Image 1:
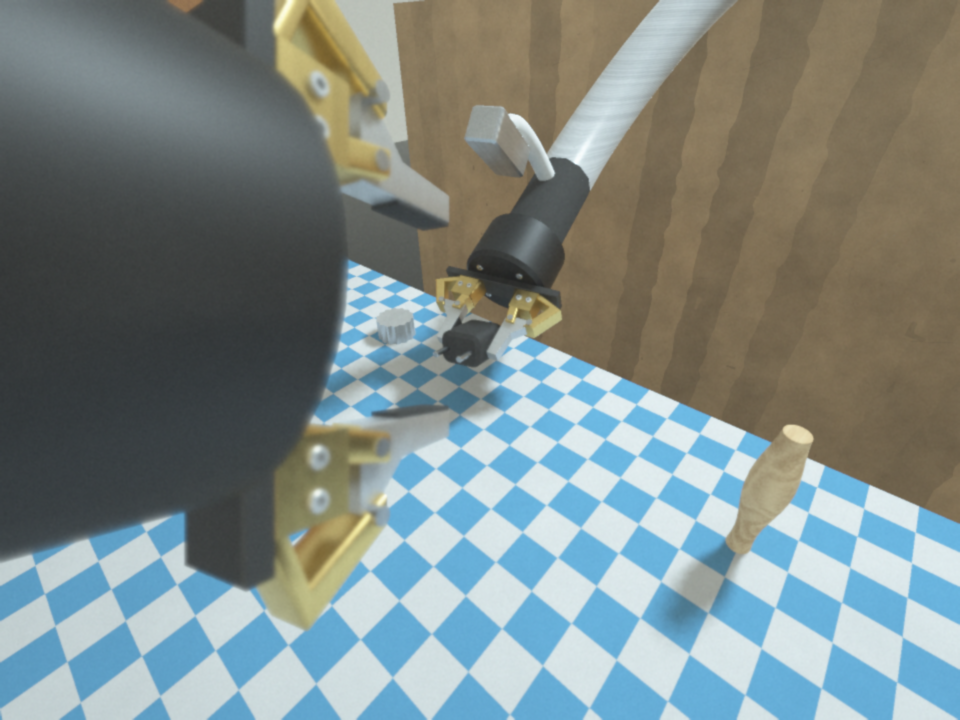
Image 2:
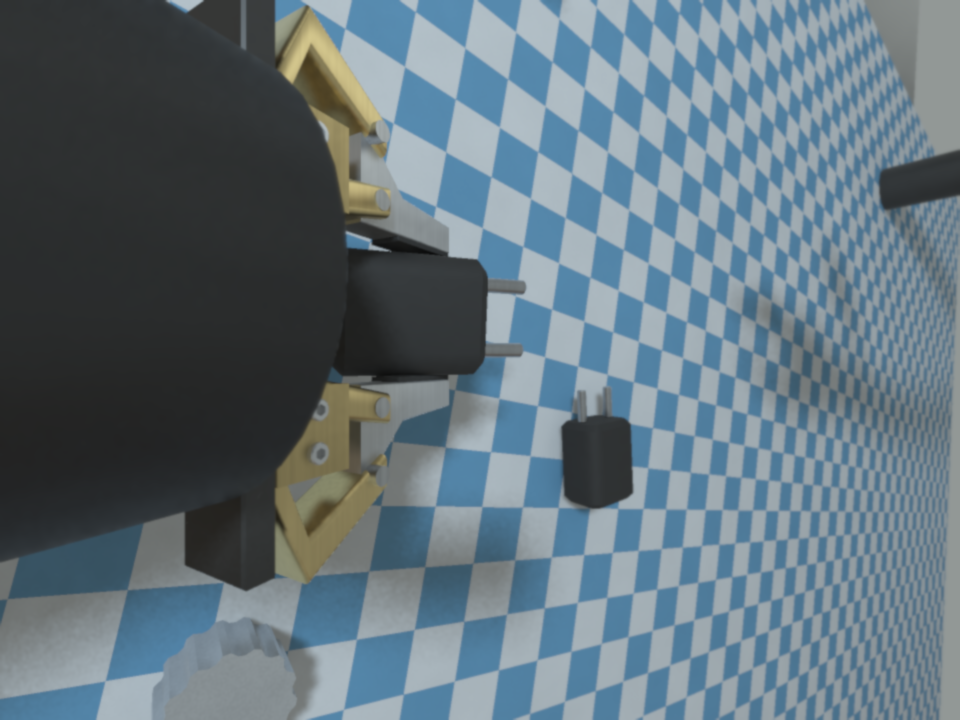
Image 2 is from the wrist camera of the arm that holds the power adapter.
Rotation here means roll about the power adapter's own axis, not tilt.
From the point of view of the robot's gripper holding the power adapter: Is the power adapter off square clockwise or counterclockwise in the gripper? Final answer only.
Clockwise

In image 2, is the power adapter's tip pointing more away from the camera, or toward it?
Away

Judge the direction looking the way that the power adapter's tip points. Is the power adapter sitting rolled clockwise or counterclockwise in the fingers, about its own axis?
Clockwise

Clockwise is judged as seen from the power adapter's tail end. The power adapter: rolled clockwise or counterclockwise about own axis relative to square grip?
Clockwise
